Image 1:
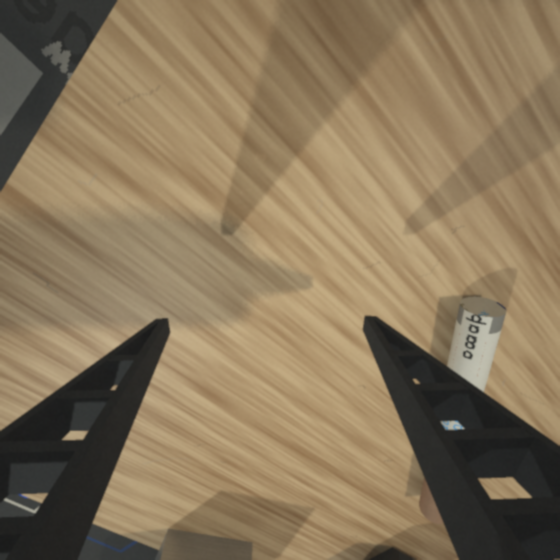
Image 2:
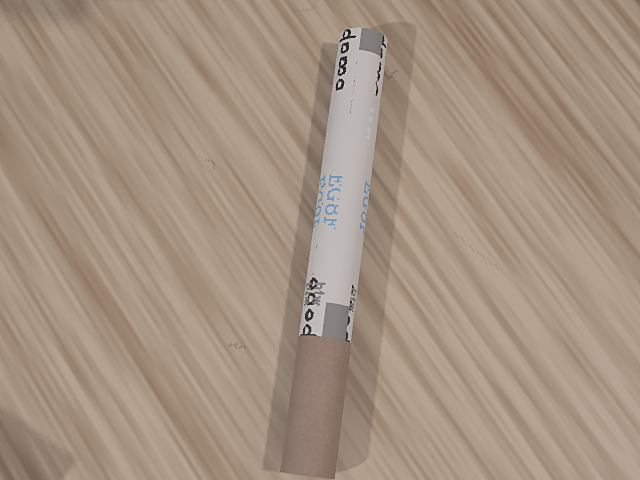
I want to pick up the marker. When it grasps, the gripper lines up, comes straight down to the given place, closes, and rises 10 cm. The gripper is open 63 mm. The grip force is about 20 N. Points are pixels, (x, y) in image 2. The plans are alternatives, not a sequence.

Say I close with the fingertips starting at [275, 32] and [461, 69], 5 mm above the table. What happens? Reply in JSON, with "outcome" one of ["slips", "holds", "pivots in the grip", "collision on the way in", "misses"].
{"outcome": "holds"}

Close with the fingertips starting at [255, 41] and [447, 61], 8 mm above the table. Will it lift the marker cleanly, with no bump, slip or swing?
Yes.

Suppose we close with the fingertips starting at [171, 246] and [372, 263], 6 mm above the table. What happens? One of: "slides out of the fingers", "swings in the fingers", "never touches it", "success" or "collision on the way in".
success
